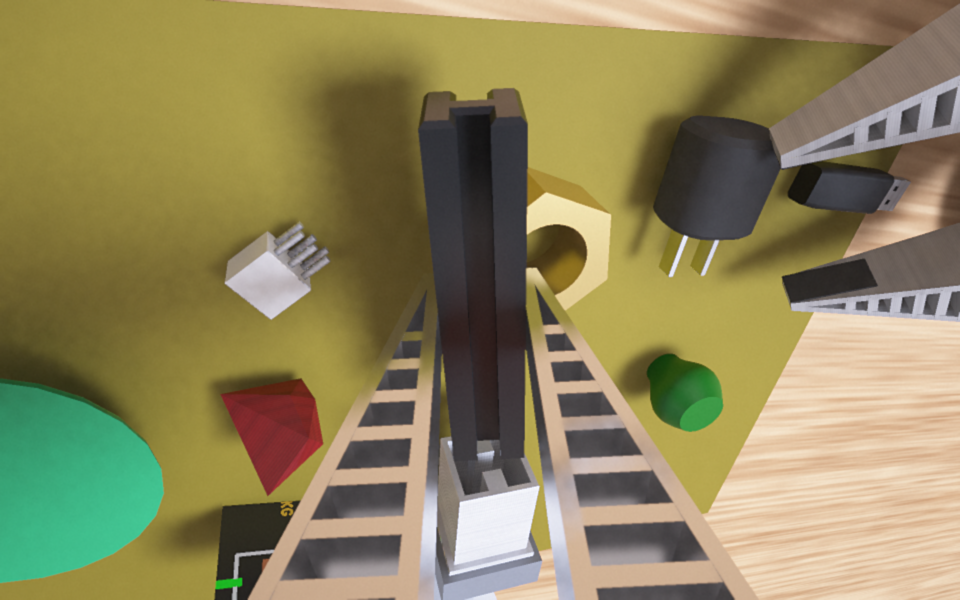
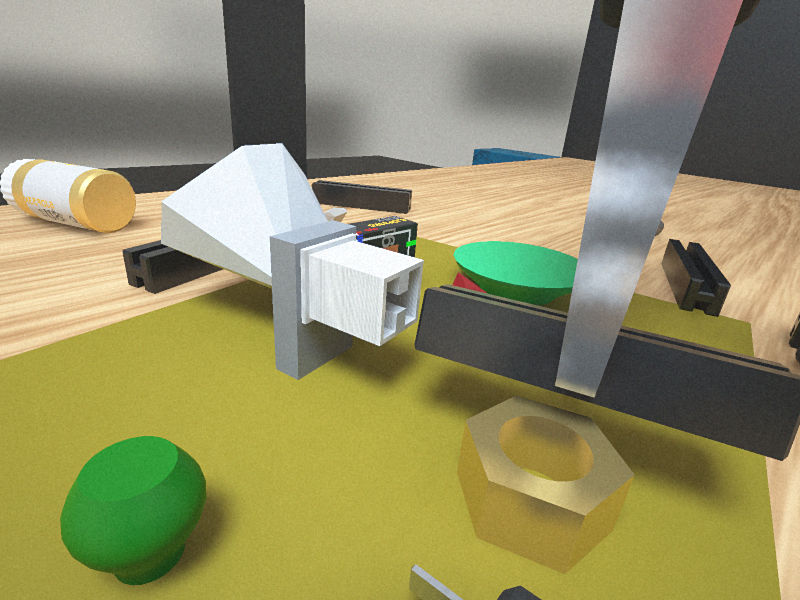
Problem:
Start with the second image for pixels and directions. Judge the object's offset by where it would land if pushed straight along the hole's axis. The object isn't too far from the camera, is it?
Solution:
Yes, it is.
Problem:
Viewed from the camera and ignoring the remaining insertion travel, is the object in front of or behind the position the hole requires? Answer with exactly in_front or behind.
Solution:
behind
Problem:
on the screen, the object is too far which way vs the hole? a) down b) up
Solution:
a
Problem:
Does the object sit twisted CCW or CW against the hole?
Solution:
It sits twisted 15° CW.
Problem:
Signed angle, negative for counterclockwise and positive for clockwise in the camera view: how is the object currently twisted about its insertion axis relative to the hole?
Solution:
15°
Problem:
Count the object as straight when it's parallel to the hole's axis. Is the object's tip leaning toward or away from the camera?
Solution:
It's leaning toward the camera.
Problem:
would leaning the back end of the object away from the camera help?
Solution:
no
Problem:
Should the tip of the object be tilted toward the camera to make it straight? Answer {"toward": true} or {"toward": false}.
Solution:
{"toward": false}
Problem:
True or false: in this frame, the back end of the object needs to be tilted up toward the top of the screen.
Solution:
False
